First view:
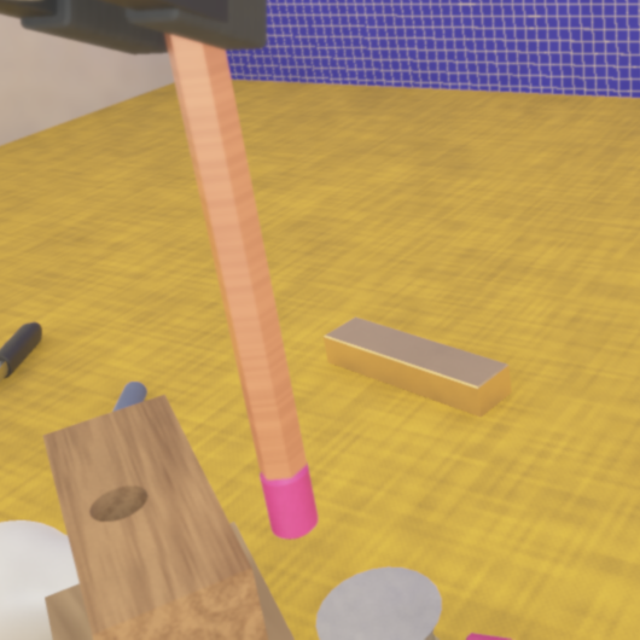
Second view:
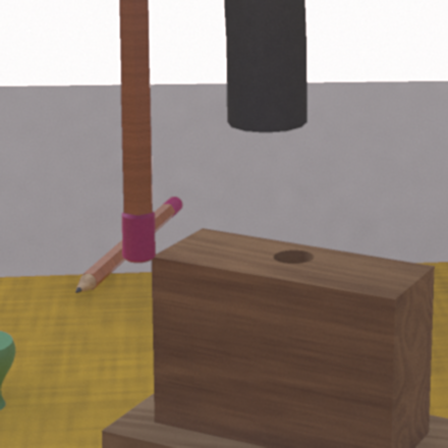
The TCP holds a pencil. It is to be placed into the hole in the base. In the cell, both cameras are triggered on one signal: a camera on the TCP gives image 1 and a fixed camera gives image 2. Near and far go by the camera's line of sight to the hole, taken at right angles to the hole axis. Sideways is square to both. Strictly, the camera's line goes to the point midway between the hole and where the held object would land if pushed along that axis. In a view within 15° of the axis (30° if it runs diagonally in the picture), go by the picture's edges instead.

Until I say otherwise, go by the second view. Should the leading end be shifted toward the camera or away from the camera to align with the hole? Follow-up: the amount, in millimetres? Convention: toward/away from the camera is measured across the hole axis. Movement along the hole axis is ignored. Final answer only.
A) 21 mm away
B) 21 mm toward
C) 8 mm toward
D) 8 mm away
D

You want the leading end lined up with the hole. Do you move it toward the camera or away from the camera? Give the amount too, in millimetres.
8 mm away

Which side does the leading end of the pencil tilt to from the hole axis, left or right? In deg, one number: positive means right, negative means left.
0
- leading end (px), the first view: [295, 527]
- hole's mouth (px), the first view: [118, 503]
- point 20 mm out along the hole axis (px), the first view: [96, 422]
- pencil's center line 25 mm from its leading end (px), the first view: [272, 416]
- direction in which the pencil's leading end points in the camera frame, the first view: [0.10, 0.93, 0.36]
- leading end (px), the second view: [139, 258]
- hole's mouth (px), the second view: [293, 256]
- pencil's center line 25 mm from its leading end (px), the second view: [137, 172]
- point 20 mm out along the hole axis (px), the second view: [294, 189]
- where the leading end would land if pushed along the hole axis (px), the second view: [139, 268]
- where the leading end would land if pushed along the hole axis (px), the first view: [298, 539]
